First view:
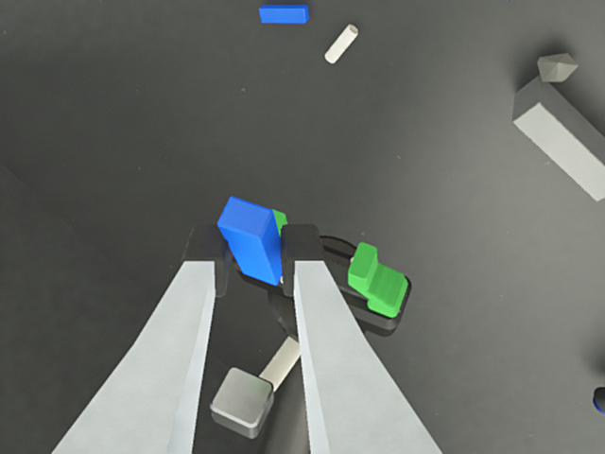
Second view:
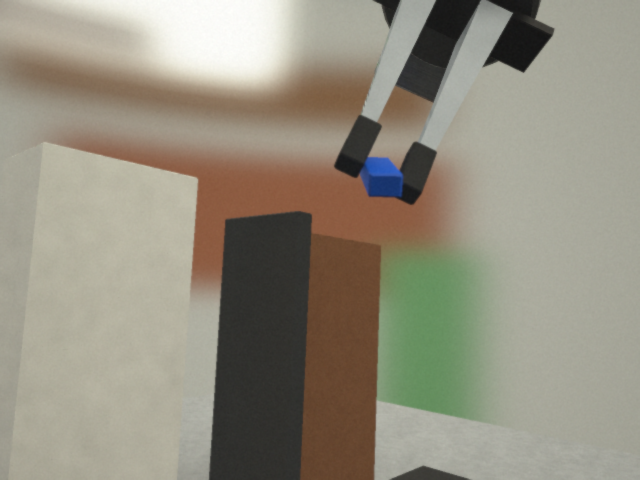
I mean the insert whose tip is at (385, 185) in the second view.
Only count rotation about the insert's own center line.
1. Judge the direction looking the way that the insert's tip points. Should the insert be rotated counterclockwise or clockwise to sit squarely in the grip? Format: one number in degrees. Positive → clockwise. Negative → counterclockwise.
-23.5
